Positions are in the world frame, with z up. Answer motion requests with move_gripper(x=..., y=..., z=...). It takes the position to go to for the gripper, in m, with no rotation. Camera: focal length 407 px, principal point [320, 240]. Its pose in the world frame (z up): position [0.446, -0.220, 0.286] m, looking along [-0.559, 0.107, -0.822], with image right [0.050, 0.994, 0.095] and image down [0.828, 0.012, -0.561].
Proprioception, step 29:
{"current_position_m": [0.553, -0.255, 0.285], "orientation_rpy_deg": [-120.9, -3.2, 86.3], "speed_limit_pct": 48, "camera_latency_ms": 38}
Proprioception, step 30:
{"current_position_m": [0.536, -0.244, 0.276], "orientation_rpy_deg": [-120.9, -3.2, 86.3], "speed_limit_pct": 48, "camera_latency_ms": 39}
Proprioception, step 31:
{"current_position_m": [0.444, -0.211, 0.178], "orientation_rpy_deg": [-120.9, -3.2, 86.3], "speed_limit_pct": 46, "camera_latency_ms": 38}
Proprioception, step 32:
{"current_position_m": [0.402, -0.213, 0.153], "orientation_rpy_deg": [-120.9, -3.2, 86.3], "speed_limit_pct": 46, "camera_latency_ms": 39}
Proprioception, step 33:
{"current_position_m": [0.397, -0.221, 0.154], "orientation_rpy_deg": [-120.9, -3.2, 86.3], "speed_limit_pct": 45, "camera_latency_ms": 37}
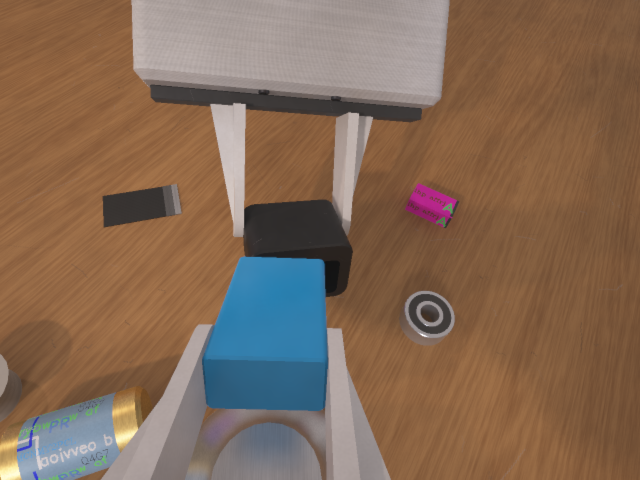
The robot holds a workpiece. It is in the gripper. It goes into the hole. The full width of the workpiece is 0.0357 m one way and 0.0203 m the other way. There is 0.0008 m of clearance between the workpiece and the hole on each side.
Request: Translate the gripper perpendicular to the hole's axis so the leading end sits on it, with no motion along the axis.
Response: move_gripper(x=0.400, y=-0.210, z=0.139)

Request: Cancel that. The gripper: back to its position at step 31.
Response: move_gripper(x=0.444, y=-0.211, z=0.178)
